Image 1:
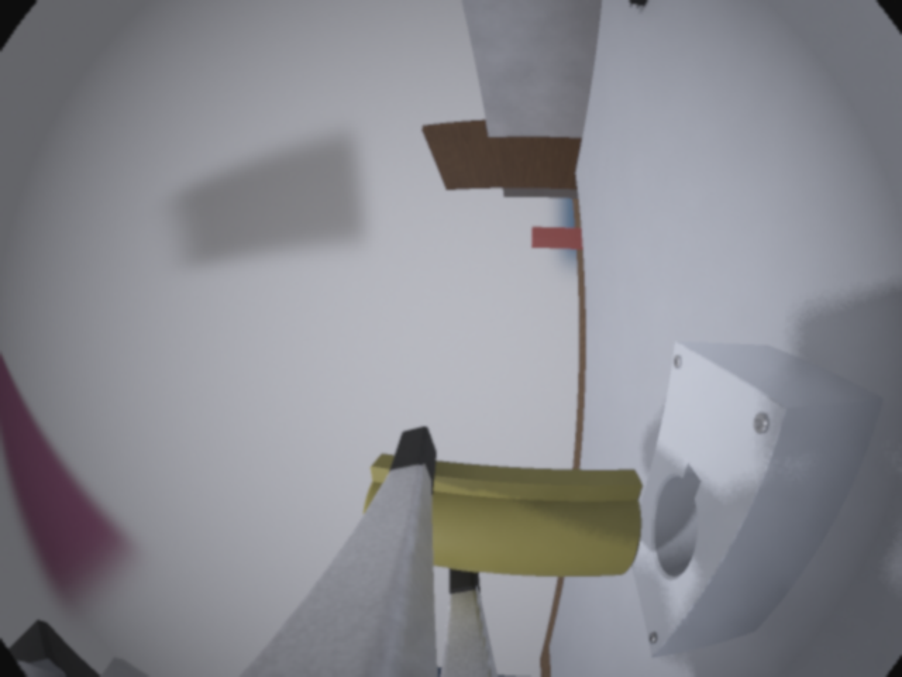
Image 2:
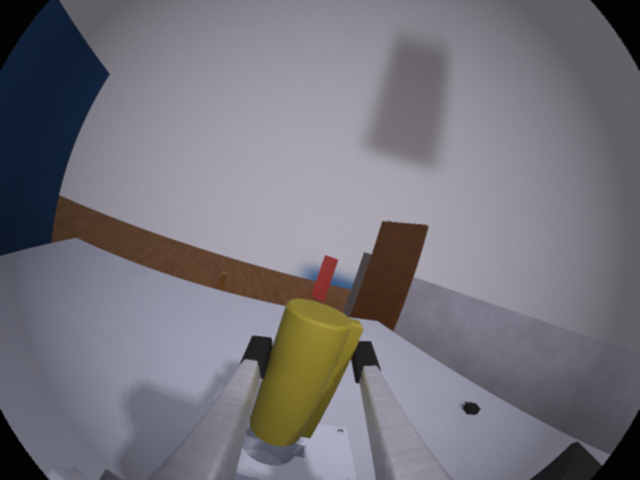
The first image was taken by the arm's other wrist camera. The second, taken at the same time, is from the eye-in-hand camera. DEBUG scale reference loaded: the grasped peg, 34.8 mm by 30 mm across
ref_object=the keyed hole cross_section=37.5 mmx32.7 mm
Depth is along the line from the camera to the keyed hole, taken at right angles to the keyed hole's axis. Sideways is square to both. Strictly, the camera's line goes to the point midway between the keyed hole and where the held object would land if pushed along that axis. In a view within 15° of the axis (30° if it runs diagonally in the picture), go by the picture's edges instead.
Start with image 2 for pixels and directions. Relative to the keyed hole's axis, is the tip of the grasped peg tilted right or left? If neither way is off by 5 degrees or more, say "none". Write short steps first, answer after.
Tip at (275,427)
50 mm back along its center line: (301,362)
If it were straight, that would be at (300,361)
The difference has a component of 0.7 px right
At about 2.17 px/mm, that's 0.7 / 2.17 = 0.3 mm
Its back end leans asin(0.3 / 50) = 0° that way
Final answer: none
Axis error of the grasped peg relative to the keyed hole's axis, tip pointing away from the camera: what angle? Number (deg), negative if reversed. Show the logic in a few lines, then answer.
If it were straight, the grasped peg would be seen about 42° from end-on
It's seen about 42° from end-on
Its back end leans 42 - 42 = 0°
Final answer: 0
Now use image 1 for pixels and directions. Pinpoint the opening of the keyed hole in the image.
(671,527)
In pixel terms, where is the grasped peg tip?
(625,528)
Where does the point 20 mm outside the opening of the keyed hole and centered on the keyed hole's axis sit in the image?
(613,531)
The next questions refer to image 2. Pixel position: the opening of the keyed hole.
(269,442)
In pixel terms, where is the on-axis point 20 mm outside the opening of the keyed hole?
(277,424)
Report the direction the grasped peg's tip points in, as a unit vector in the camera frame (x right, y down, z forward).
[-0.32, 0.95, -0.01]
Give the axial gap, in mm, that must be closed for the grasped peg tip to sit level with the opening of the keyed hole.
15.6 mm
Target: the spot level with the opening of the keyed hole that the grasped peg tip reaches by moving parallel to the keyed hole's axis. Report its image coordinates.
(269,441)
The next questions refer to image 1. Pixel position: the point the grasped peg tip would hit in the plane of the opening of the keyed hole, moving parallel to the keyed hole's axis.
(670,524)
